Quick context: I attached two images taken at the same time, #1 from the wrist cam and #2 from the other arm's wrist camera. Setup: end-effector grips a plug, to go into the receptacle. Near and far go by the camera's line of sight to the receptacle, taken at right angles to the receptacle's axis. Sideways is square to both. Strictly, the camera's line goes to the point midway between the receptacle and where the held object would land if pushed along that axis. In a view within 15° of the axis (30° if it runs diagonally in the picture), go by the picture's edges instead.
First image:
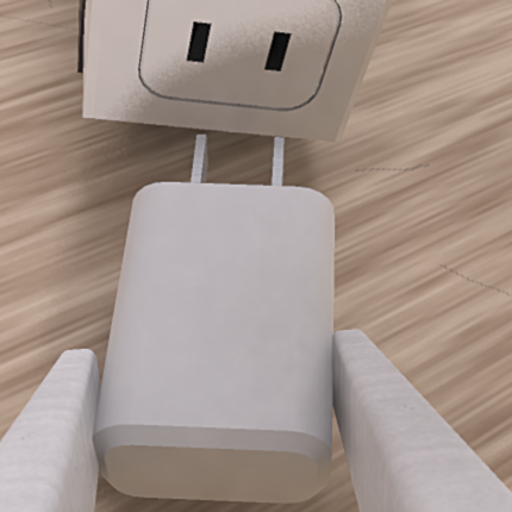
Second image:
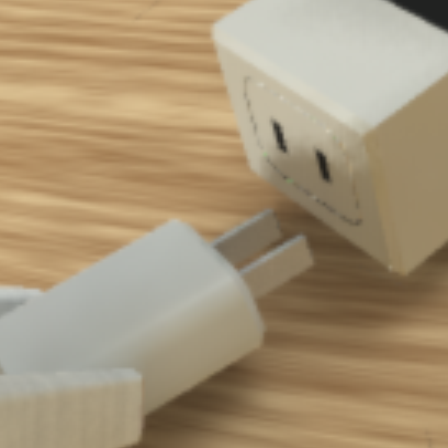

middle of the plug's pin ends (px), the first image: (240, 148)
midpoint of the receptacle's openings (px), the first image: (238, 47)
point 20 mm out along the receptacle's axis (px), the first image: (248, 137)
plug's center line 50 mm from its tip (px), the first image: (218, 403)
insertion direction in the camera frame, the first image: [-0.09, -0.83, 0.55]
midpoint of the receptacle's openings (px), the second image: (301, 151)
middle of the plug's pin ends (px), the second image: (292, 234)
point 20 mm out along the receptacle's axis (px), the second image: (217, 212)
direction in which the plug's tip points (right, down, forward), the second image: [0.79, -0.43, 0.44]
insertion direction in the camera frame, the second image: [0.70, -0.49, 0.53]
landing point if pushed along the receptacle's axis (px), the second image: (323, 211)
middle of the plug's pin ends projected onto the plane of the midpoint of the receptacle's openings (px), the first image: (237, 115)

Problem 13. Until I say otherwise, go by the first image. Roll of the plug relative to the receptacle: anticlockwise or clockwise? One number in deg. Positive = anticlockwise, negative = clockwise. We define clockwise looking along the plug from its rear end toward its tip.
12

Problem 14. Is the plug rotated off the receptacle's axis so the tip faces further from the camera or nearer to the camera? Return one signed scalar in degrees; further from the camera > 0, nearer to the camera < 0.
2

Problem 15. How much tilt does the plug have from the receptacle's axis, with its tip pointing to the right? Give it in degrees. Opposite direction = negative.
8

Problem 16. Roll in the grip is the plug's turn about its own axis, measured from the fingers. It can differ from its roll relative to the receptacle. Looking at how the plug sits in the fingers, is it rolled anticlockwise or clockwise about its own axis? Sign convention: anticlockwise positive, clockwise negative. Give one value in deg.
0

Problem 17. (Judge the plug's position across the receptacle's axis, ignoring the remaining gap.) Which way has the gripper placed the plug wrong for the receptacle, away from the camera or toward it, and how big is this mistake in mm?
Away from the camera, 14.3 mm.

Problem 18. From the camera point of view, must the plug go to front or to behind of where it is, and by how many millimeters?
To front, 14.3 mm

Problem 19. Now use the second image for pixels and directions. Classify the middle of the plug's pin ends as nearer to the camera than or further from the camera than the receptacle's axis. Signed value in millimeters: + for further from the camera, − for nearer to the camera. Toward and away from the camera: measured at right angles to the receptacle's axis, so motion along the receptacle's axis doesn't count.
8.7
